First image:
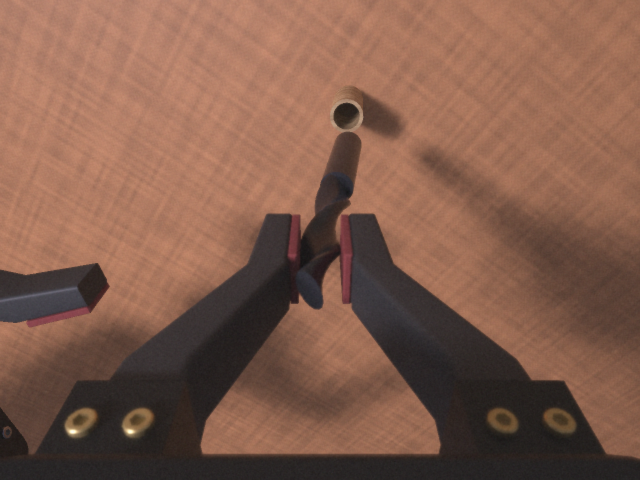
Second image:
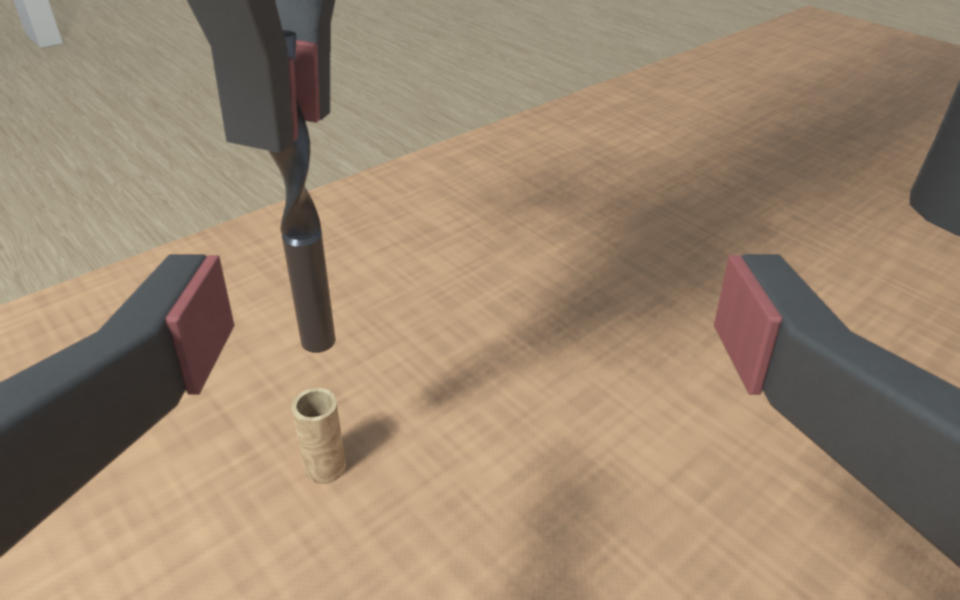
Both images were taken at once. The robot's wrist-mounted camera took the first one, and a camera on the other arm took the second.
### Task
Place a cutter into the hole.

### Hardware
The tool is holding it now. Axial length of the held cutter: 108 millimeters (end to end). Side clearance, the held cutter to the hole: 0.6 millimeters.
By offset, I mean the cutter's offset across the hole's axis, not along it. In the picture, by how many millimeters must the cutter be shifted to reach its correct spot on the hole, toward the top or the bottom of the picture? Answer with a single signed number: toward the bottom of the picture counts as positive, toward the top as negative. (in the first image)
-4.8 mm

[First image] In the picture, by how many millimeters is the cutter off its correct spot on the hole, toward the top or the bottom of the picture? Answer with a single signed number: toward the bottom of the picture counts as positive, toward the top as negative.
+4.8 mm

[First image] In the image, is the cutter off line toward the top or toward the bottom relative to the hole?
Toward the bottom

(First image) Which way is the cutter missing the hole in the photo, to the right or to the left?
It's missing it to the right.

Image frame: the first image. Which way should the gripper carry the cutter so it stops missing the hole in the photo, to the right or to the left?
It should carry it to the left.

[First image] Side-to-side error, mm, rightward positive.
1.8 mm

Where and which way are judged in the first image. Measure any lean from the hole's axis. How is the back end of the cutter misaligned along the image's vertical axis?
Tilted down

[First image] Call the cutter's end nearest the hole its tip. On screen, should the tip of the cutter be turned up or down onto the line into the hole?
down

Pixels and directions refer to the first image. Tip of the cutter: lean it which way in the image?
Left

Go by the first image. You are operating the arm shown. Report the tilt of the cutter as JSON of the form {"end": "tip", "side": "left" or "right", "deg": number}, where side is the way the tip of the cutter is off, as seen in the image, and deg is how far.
{"end": "tip", "side": "right", "deg": 3}
